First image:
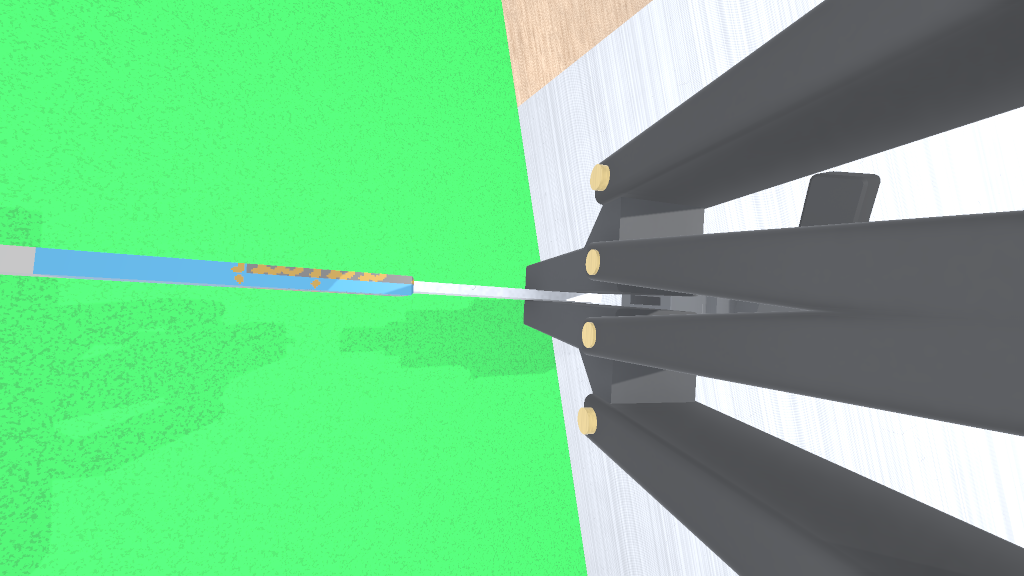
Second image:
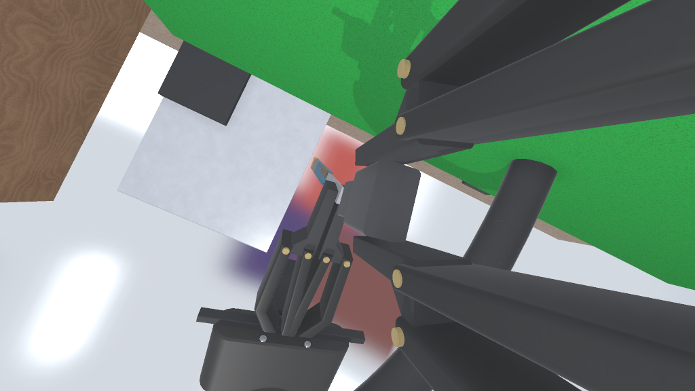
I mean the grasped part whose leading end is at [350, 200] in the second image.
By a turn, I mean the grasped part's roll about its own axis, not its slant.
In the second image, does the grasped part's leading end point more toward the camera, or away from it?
Away
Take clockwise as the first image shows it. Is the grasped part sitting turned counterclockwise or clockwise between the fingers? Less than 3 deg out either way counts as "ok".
Counterclockwise
